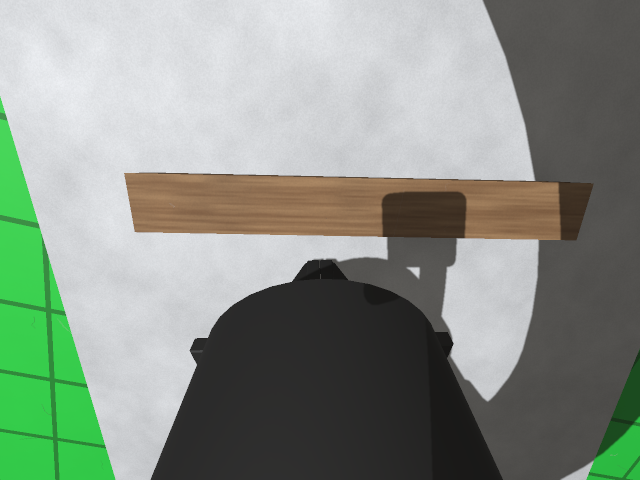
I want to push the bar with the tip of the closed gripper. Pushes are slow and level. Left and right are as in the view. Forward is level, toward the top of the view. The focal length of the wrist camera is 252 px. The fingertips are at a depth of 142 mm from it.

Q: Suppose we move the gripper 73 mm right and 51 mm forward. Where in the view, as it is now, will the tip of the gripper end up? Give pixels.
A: (461, 172)

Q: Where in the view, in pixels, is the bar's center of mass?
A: (356, 205)

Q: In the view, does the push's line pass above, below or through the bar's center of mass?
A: Below it

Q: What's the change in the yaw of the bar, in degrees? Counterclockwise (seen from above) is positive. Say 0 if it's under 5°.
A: 15
